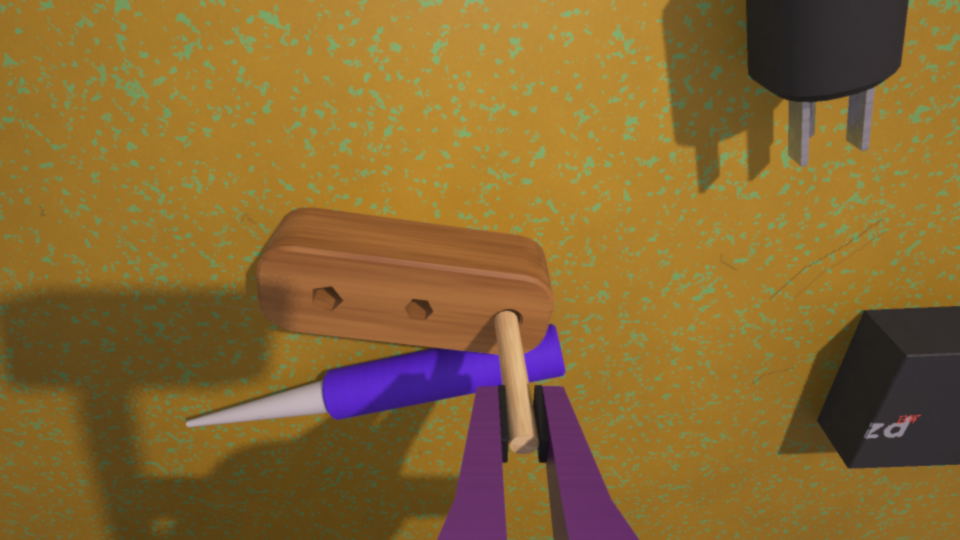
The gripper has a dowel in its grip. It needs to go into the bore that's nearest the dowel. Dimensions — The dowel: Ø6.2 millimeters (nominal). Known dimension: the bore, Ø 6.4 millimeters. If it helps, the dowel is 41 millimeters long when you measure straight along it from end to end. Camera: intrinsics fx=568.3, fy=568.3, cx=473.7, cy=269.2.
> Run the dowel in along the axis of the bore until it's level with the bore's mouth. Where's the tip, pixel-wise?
x=505, y=316

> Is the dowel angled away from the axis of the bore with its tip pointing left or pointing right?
Left

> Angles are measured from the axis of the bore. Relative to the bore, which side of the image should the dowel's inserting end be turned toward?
Right

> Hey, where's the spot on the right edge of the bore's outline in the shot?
x=520, y=319

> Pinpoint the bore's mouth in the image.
x=508, y=320

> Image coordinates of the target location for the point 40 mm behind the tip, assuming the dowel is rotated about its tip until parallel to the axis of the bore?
x=516, y=442

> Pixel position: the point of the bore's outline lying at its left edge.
x=496, y=321

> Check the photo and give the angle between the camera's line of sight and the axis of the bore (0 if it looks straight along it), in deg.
40°

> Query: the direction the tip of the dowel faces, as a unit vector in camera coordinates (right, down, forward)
[-0.05, -0.56, 0.82]

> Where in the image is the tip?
x=505, y=320

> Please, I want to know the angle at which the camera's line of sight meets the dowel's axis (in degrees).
40°

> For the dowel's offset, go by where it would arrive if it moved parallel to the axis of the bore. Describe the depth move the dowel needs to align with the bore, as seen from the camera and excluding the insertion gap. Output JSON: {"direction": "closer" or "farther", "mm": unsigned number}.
{"direction": "farther", "mm": 2}

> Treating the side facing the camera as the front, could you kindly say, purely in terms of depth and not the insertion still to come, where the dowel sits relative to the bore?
In front of it

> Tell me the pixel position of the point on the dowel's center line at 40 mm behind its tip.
x=524, y=442

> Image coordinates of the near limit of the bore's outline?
x=507, y=311
